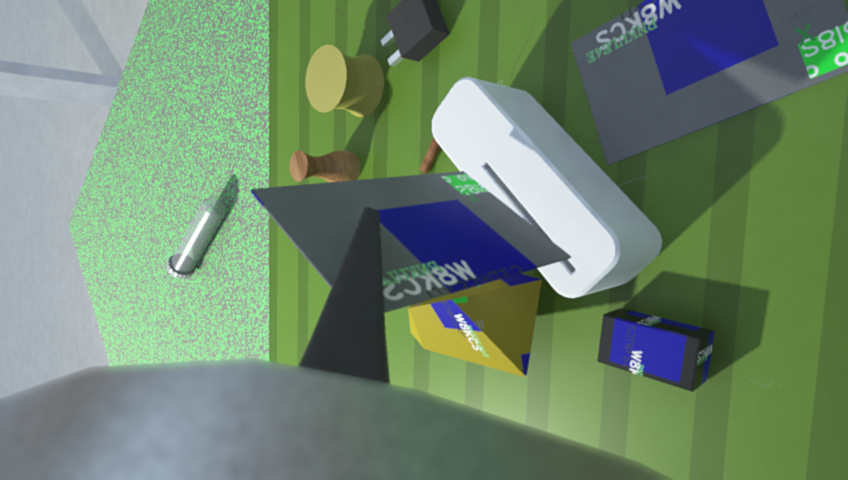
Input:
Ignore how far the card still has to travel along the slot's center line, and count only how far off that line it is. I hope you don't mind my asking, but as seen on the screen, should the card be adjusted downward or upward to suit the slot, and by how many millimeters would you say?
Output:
Downward, 1 mm

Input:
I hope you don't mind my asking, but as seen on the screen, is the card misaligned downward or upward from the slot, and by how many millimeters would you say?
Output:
Upward, 1 mm

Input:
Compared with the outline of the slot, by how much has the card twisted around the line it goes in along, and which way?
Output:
Anticlockwise, 13°.

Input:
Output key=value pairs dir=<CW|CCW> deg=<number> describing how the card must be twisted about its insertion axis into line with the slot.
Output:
dir=CW deg=13

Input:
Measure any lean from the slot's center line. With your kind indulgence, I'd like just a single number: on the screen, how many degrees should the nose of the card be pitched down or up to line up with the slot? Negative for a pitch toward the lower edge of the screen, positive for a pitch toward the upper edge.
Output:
-5°

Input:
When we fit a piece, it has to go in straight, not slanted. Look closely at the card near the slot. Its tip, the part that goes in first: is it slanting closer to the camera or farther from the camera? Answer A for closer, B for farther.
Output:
A

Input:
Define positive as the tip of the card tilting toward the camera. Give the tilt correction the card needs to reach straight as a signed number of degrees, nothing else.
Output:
-5

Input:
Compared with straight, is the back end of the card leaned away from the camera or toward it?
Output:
Away from the camera

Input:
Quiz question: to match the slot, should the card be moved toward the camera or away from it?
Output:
Away from it
